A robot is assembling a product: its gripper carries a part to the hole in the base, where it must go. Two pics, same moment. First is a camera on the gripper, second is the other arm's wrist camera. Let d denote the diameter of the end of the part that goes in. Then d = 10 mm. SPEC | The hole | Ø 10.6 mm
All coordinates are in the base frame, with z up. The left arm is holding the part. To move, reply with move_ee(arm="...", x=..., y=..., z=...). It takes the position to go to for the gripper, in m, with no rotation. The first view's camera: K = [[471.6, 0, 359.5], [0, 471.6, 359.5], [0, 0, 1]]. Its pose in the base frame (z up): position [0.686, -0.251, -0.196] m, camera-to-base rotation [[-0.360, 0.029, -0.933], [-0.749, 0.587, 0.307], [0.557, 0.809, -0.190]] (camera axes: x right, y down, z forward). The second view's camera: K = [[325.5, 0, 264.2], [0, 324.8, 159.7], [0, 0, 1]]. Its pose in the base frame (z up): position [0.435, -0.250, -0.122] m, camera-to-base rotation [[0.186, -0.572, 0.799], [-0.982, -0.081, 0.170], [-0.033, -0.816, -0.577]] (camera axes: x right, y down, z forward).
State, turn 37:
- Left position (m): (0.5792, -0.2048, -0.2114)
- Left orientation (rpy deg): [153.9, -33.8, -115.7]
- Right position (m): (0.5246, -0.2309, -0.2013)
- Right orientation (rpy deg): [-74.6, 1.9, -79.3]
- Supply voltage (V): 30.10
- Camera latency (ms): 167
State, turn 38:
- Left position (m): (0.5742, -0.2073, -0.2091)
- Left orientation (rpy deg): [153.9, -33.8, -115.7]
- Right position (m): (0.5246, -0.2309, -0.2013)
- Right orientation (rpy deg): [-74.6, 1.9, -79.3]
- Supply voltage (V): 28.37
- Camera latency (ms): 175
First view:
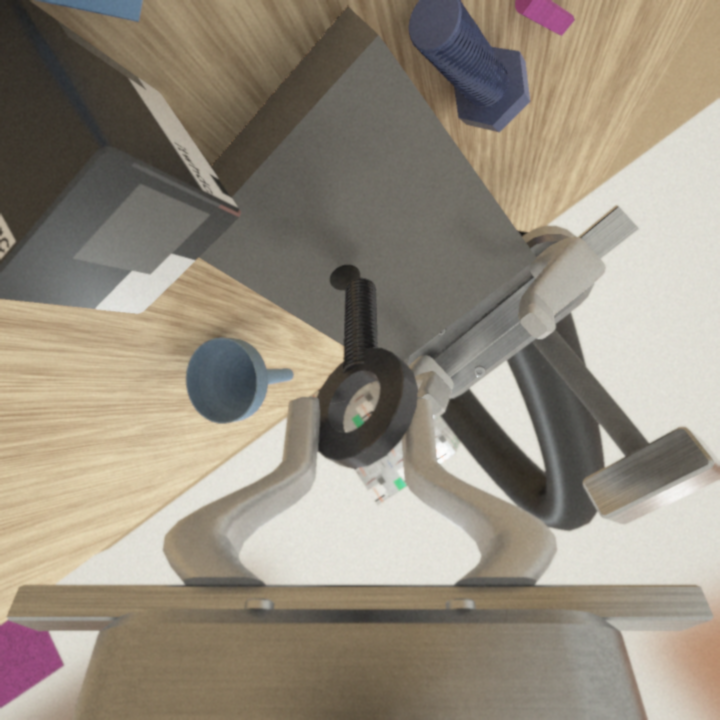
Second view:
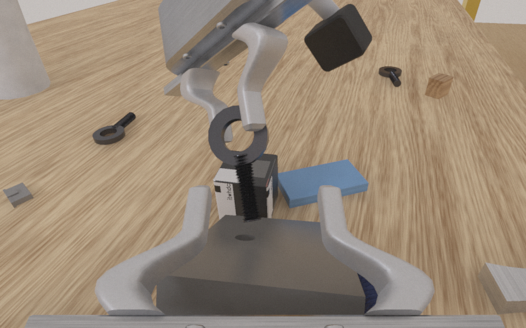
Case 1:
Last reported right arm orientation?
[-74.6, 1.9, -79.3]
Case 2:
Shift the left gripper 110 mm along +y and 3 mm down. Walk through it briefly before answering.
Now at (0.5742, -0.2073, -0.2091)
Move by (0.0000, 0.1100, -0.0030)
x: 0.5742 + 0.0000 = 0.5742
y: -0.2073 + 0.1100 = -0.0973
z: -0.2091 - 0.0030 = -0.2121
Answer: move_ee(arm="left", x=0.5742, y=-0.0973, z=-0.2121)
